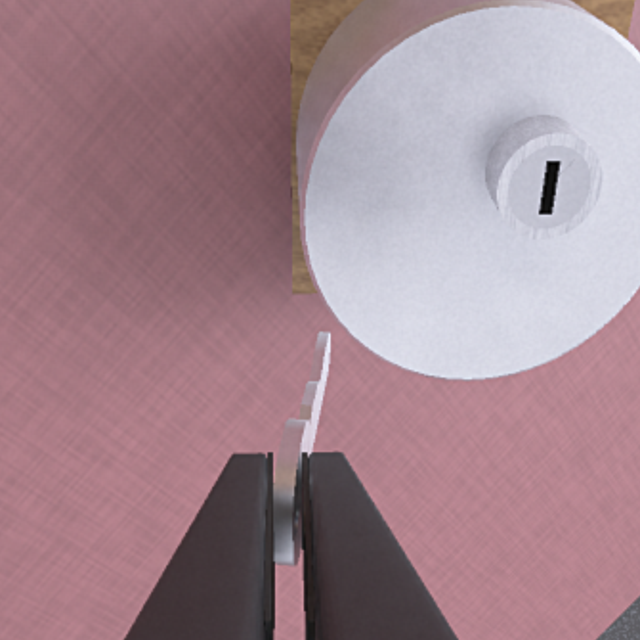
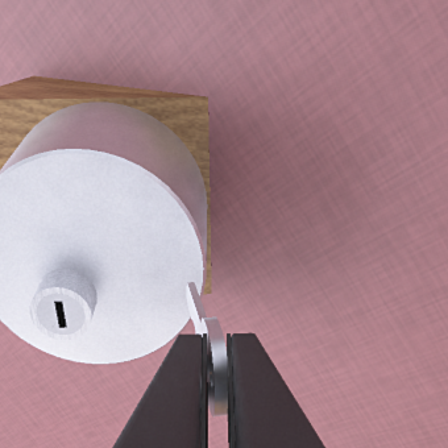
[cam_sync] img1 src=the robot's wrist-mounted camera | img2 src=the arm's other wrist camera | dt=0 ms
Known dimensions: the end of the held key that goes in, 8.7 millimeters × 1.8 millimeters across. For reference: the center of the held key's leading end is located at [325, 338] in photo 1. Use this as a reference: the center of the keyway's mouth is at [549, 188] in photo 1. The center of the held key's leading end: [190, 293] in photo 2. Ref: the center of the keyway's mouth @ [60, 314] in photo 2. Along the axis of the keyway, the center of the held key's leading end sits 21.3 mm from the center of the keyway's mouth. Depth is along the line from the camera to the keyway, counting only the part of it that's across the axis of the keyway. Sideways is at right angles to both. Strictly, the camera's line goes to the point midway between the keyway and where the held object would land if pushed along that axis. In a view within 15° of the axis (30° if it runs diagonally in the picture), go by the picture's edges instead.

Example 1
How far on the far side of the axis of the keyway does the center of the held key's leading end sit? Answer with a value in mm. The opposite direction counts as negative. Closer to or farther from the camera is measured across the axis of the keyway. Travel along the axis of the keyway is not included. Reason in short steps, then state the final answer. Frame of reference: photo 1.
Photo 1: tip at [325, 338], keyway at [549, 188]
Photo 2: tip at [190, 293], keyway at [60, 314]
Let g be the gap along the axis, d the offset away from photo 1's camera, and s the offset to the right in photo 1
s ≈ -45.0 mm
In photo 1 it looks -3.7 mm out along the axis: 0.39 g + 0.88 d + 0.28 s = -3.7
In photo 2 it looks -16.8 mm out along the axis: 0.55 g - 0.56 d + 0.62 s = -16.8
Solving: g = 21.0 mm, d = 0.8 mm
=> 0.8

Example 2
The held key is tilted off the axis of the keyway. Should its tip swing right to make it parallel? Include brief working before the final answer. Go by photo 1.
Tip at [325, 338]
50 mm back along its center line: [282, 538]
If it were straight, that would be at [340, 507]
The difference has a component of 68.0 px left
At about 7.24 px/mm, that's 68.0 / 7.24 = 9.4 mm
Its rear end leans asin(9.4 / 50) = 11° that way, so its tip points right
=> No

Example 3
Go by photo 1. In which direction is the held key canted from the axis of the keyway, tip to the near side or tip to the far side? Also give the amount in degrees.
Near side, 3°

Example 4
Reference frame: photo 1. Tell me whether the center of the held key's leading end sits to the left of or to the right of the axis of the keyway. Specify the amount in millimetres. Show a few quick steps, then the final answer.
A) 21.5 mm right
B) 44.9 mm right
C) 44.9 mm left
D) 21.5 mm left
Tip at [325, 338], keyway at [549, 188]
Gap along the axis ≈ 21.3 mm
Pushed straight in, it lands at [321, 289]
Its miss has a component of 249.0 px left
Scale that way ≈ 5.54 px/mm
Offset = 249.0 / 5.54 = 44.9 mm
=> C
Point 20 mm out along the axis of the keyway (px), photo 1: [577, 227]
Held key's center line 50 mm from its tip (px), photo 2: [221, 389]
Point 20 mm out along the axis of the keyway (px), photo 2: [47, 351]
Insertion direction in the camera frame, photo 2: [-0.01, -0.61, 0.79]
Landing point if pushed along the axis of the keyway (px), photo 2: [191, 257]
